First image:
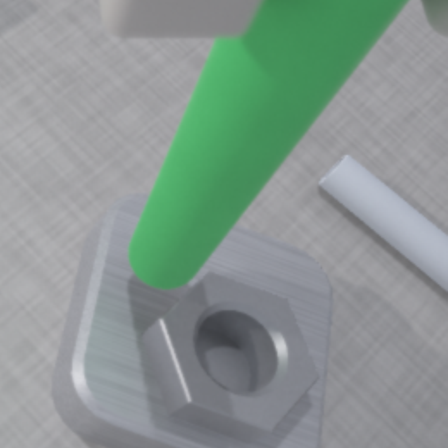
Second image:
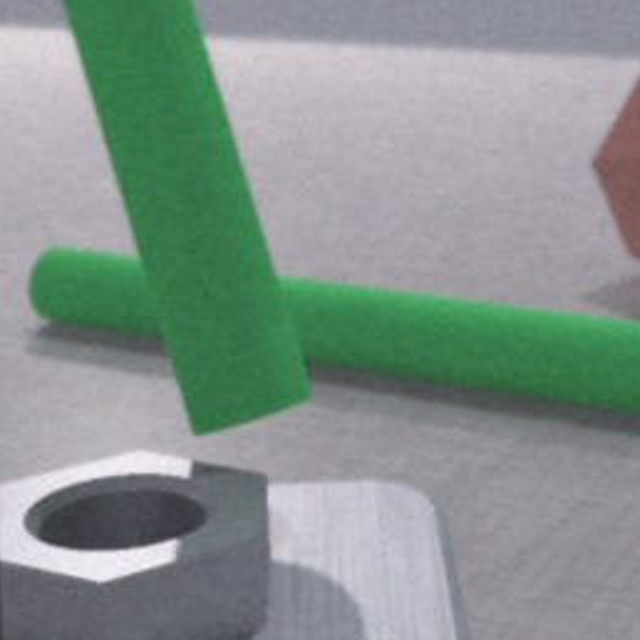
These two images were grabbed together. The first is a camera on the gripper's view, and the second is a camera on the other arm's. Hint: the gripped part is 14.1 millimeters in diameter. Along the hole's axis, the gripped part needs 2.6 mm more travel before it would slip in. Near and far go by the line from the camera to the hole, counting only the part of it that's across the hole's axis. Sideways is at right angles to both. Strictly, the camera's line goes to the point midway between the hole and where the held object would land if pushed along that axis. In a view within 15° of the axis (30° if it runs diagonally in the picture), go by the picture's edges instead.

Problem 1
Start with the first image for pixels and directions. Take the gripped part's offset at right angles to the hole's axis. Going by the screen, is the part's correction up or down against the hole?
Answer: The correction is down on the screen.
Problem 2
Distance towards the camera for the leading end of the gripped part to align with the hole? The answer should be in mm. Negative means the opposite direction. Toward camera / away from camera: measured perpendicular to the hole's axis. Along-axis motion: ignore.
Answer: -0.3
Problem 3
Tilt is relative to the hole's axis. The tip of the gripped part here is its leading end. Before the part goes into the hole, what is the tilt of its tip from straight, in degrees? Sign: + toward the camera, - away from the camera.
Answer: -20.3°
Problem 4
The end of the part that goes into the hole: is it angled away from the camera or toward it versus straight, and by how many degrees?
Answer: Away from the camera, 20.3°
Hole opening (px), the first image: (240, 348)
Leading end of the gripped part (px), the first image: (164, 254)
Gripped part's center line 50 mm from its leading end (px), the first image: (212, 172)
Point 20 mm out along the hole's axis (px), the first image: (296, 310)
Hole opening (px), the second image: (122, 510)
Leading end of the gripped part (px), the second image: (253, 414)
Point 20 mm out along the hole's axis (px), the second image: (112, 319)
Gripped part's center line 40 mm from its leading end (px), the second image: (151, 77)
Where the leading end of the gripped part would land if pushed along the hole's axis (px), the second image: (254, 436)
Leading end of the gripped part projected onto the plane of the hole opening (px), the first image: (159, 259)
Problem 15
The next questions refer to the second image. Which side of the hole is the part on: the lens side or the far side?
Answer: the far side
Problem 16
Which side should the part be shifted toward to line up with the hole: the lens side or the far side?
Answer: the lens side
